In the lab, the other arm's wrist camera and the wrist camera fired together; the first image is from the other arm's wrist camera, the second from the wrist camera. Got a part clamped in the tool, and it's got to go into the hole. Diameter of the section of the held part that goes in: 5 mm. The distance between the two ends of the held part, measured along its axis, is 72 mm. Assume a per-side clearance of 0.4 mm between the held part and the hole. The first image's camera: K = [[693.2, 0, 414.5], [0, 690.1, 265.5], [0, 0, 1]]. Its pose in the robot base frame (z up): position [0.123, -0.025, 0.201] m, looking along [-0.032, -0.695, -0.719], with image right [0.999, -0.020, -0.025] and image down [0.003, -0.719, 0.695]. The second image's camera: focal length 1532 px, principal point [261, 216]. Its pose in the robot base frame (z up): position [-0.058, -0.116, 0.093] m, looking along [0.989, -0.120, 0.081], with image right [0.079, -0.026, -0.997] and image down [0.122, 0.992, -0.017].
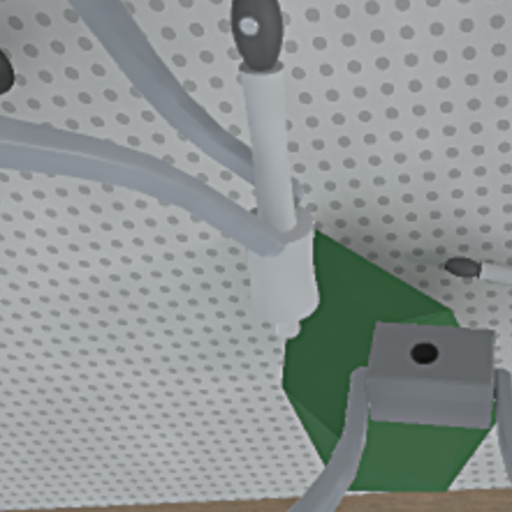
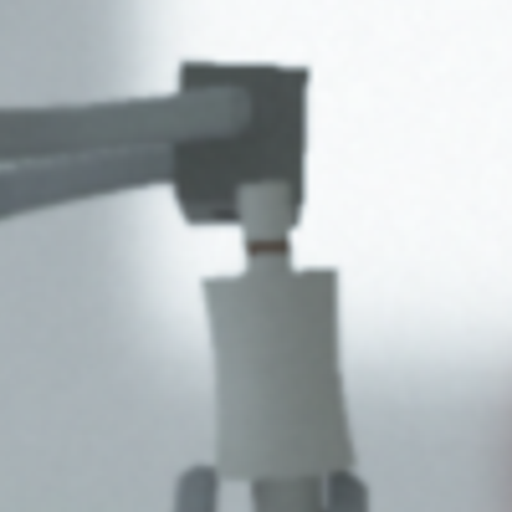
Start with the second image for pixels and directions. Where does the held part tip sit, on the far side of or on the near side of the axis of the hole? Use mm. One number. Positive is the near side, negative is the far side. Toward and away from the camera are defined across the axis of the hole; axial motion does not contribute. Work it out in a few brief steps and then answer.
The second image: tip at [262, 185], hole at [235, 215]
The first image: tip at [287, 330], hole at [424, 353]
Let g be the gap along the axis, d the offset away from the second image's camera, and s the offset to the right in the second image
s ≈ 2.8 mm
In the second image it looks -3.1 mm out along the axis: 0.99 g + 0.12 d = -3.1
In the first image it looks -29.0 mm across the axis (right is positive): 0.99 d + 0.12 s = -29.0
Solving: g = 0.5 mm, d = -29.6 mm
Final answer: 29.6
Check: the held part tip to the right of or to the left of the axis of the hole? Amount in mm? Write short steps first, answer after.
Tip at [262, 185], hole at [235, 215]
Gap along the axis ≈ 0.5 mm
Pushed straight in, it lands at [262, 180]
Its miss has a component of 25.4 px right
Scale that way ≈ 9.24 px/mm
Offset = 25.4 / 9.24 = 2.7 mm
Final answer: right, 2.7 mm
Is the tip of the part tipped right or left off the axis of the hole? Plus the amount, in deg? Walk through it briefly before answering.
Tip at [262, 185]
30 mm back along its center line: [287, 491]
If it were straight, that would be at [250, 493]
The difference has a component of 37.5 px right
At about 10.33 px/mm, that's 37.5 / 10.33 = 3.6 mm
Its tail end leans asin(3.6 / 30) = 7° that way, so its tip points left
Final answer: left, 7°
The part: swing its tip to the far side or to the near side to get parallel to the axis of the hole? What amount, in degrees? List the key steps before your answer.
If it were straight, the part would be seen about 82° from end-on
It's seen about 85° from end-on
Its tail end leans 85 - 82 = 3° to the far side, so its tip points to the near side
Final answer: far side, 3°
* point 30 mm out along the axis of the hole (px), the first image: [422, 248]
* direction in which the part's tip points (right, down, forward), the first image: [-0.04, 0.78, 0.62]
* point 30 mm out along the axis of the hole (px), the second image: [224, 473]
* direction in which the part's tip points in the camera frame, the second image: [-0.08, -0.99, 0.07]
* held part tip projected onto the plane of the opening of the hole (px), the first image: [288, 331]
